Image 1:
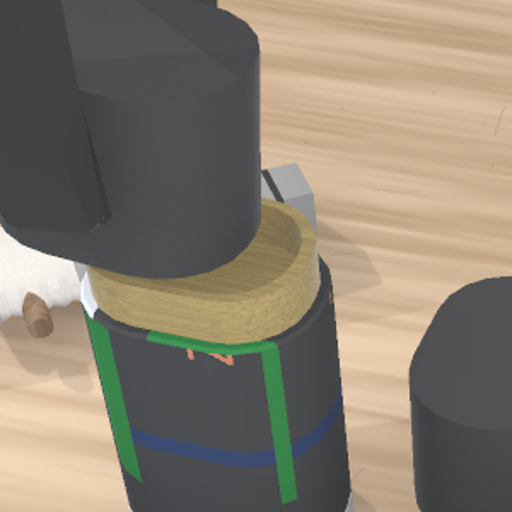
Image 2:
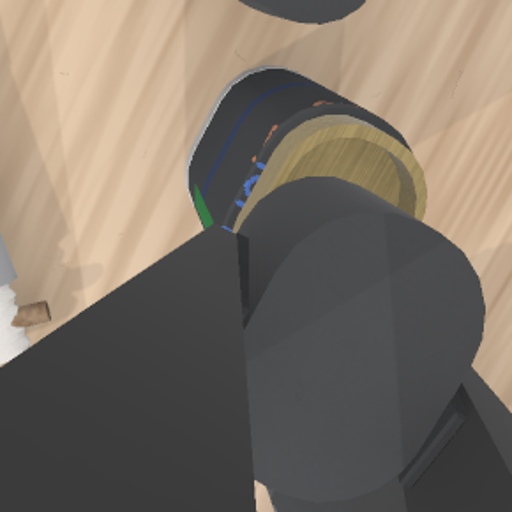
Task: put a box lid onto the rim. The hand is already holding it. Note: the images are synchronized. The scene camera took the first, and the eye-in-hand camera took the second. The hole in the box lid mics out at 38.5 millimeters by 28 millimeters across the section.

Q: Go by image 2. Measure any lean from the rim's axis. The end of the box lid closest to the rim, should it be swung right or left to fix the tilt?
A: It should be swung left.
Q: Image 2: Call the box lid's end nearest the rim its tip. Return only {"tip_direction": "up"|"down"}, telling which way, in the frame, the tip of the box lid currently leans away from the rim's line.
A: {"tip_direction": "down"}
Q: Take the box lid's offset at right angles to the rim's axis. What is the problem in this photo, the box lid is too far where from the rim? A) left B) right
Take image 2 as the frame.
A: A
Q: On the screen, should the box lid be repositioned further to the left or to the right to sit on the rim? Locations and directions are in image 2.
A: It should be repositioned further to the right.
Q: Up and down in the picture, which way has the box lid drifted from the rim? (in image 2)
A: Down
